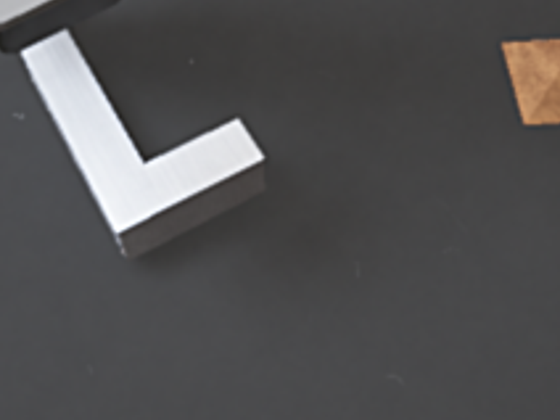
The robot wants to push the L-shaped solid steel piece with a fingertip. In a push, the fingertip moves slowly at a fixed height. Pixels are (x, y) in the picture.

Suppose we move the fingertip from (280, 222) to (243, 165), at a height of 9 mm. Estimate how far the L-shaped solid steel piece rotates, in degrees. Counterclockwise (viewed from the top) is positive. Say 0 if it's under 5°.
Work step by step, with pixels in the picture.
In the picture, it goes mostly up.
The center of mass is at (125, 148). Projected to the push's height, it's at (127, 153).
The push's line passes right of the center of mass.
Pushing up, right of the center of mass, turns it counterclockwise.
Answer: 12
